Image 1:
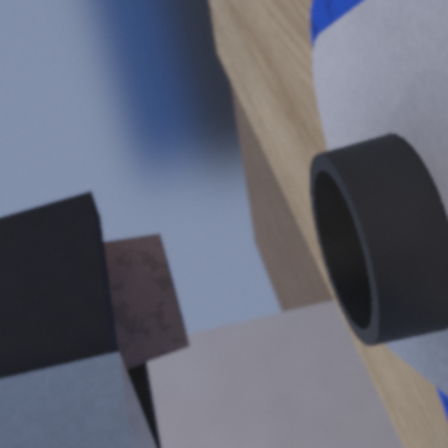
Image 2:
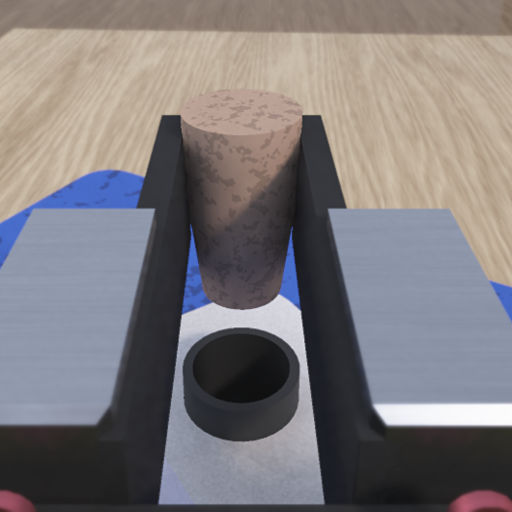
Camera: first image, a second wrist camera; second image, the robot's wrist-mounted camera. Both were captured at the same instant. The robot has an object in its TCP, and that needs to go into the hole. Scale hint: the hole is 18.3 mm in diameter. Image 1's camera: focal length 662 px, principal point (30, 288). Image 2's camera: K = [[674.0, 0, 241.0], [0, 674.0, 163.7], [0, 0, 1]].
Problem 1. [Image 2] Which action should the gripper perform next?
It's lined up and straight, so guide it straight in.

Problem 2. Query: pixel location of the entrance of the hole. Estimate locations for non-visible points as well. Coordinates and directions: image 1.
(340, 250)

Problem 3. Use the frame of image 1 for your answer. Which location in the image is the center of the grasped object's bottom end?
(174, 289)

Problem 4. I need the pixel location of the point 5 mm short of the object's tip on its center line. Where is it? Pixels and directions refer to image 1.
(133, 300)

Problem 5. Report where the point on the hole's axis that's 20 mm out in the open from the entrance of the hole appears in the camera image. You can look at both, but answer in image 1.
(163, 294)

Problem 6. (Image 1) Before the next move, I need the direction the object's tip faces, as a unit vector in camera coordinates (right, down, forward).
[0.94, -0.25, -0.22]

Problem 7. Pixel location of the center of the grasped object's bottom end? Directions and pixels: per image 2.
(241, 284)

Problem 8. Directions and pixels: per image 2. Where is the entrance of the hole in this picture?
(241, 366)

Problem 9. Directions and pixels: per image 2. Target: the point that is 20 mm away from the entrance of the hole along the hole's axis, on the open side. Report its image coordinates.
(241, 278)

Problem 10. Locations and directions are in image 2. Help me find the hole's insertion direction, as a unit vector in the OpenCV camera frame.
[0.00, 0.90, 0.45]

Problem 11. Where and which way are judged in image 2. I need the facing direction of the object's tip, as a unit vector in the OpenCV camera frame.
[0.00, 0.89, 0.45]

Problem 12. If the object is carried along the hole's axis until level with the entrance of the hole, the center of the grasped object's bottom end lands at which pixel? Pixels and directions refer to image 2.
(241, 365)

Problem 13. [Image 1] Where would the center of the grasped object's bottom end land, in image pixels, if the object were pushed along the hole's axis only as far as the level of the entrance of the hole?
(340, 248)

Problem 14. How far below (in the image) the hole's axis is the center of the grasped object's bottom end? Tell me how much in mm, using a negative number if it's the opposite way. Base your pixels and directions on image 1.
-0.2
